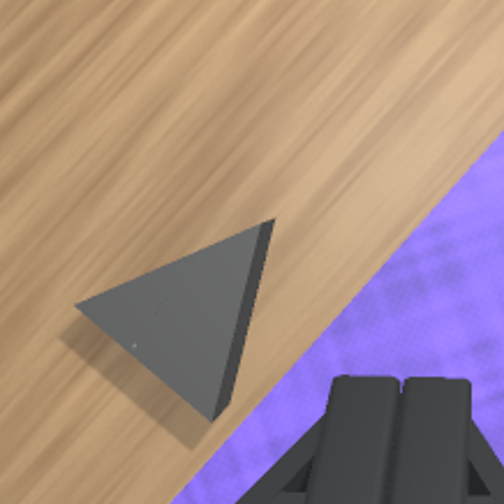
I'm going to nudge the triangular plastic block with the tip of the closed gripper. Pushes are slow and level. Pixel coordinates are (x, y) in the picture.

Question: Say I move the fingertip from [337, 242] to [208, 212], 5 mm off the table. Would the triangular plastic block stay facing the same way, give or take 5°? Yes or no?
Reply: No
